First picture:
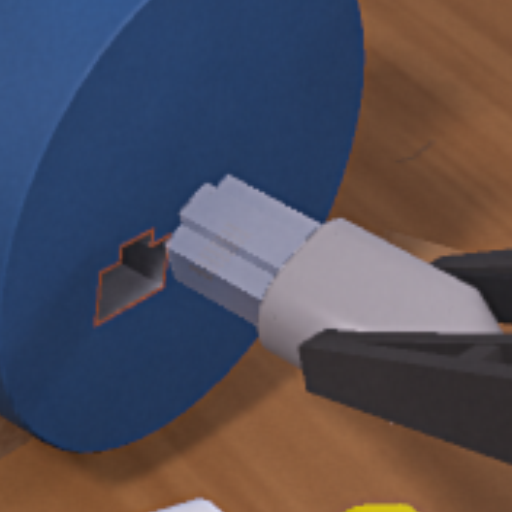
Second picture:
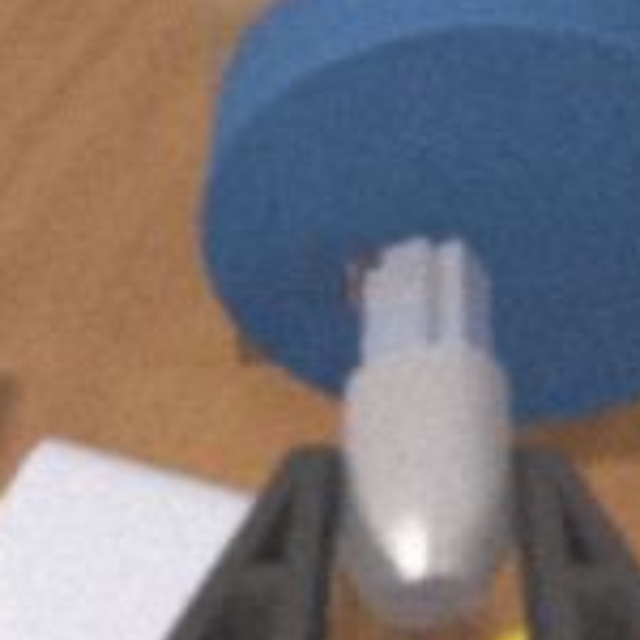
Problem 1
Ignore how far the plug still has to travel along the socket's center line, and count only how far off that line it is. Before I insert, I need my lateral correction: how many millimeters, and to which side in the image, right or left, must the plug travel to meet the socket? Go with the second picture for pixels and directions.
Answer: 3 mm, left
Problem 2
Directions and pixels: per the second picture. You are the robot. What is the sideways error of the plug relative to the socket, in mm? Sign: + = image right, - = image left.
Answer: +3 mm
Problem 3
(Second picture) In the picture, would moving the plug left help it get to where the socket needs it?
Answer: Yes
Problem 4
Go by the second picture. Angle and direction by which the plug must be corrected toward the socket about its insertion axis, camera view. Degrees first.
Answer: 27° clockwise
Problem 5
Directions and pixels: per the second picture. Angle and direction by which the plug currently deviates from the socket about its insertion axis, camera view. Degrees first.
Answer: 27° counterclockwise
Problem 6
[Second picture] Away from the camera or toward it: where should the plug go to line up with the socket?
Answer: Away from it
